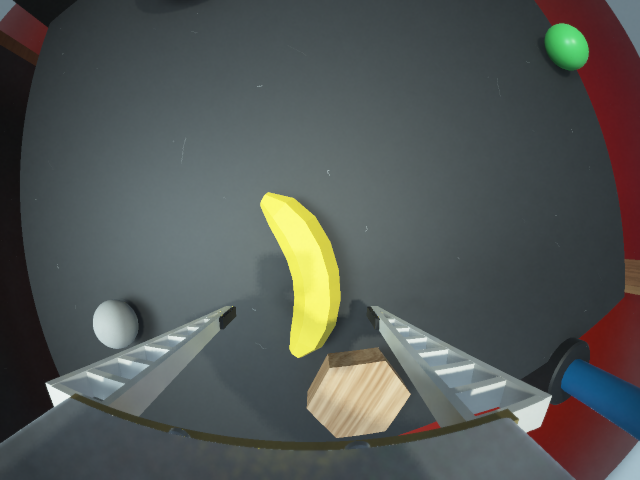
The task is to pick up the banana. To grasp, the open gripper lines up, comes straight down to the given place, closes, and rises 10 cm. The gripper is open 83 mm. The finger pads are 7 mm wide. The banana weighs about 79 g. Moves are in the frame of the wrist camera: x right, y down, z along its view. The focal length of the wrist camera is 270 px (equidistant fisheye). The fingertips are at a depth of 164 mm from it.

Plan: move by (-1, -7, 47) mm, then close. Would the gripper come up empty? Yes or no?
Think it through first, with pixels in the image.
Open fingertips: (251, 287) and (355, 287)
Their height above the table: 3 mm
Way in: clear.
The fingers overlap it by 27 mm from their tips.
Width at the pads: 34 mm
Once gripped, the pads press on it head-on.
Weight: about 79 g
Center of mass: (306, 275), 14 mm horizontally from the middle of where it's gripped
The pads can hold that.
Answer: No
